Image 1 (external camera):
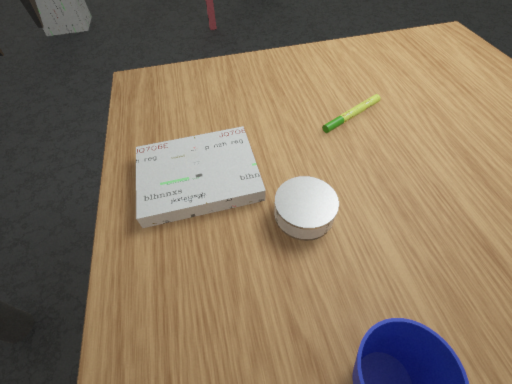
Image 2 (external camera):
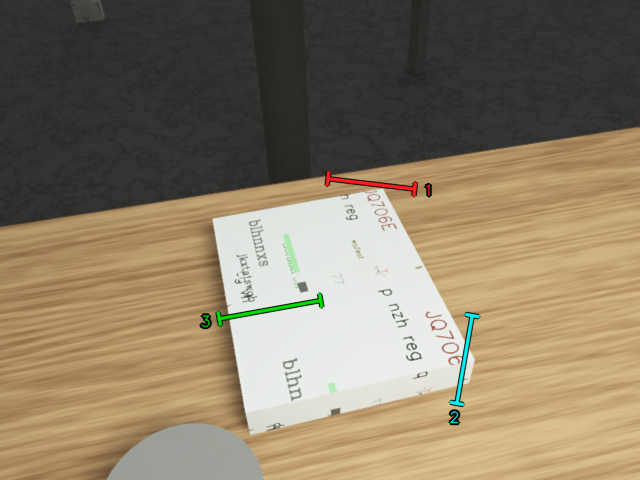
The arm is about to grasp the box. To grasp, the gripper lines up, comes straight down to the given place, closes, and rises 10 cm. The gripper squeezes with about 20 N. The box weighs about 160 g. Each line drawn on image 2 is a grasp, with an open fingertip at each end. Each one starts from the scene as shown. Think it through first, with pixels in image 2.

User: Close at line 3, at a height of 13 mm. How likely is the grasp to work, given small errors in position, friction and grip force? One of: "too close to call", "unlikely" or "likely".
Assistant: Open fingertips: (219, 318) and (320, 300)
Way in: a finger hits the box at (319, 285).
Answer: unlikely

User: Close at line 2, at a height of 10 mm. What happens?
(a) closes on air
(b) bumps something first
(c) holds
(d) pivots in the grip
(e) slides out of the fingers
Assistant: Open fingertips: (456, 403) and (472, 315)
Way in: clear.
The fingers overlap it by 15 mm from their tips.
They meet a corner or a slope.
That's too steep for friction to hold.
Answer: e
